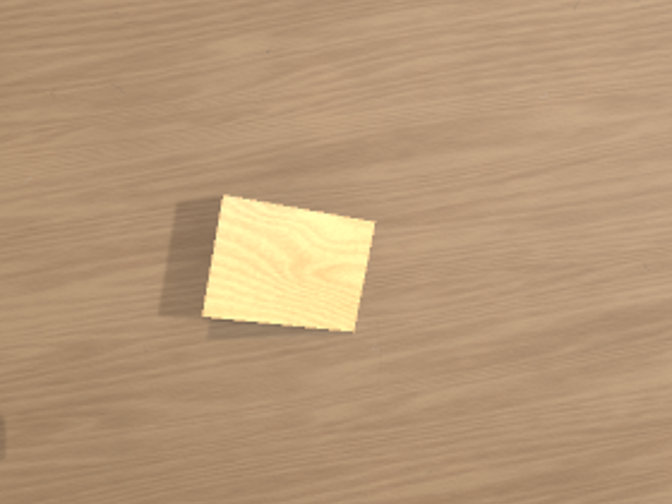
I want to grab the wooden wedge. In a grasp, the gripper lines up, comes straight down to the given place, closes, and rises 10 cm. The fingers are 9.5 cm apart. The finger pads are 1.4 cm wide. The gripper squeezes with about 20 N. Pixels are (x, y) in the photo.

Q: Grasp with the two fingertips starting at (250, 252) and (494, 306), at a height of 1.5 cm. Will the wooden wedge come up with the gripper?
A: No
